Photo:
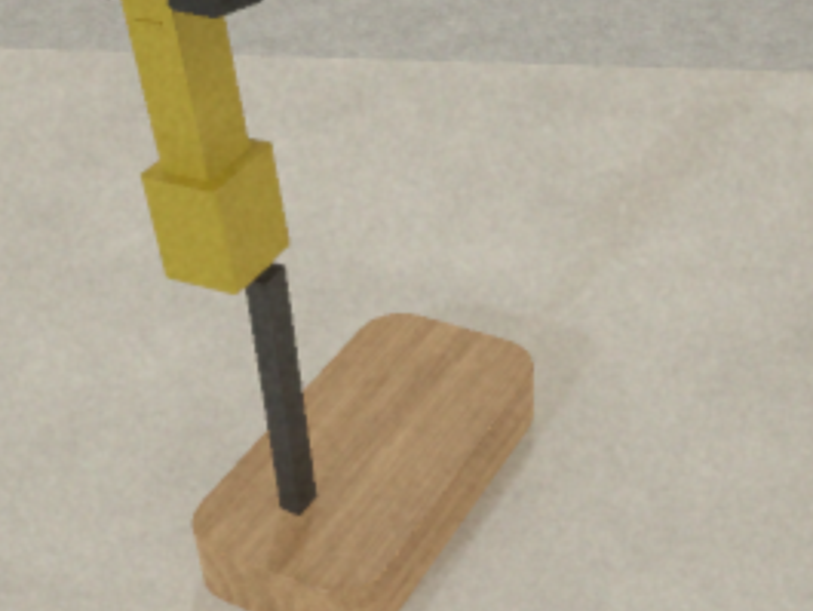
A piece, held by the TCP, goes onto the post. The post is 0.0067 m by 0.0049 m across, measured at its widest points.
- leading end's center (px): (228, 261)
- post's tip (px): (264, 271)
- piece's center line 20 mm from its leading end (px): (207, 165)
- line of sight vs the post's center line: 55.9°
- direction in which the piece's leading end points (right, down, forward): [0.11, 0.80, 0.59]
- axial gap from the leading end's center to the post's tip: 3.0 mm
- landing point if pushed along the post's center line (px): (230, 274)
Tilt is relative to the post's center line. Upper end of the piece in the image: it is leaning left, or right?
left
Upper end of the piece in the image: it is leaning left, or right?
left
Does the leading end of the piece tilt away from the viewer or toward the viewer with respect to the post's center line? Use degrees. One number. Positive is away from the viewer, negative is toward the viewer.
-1.7
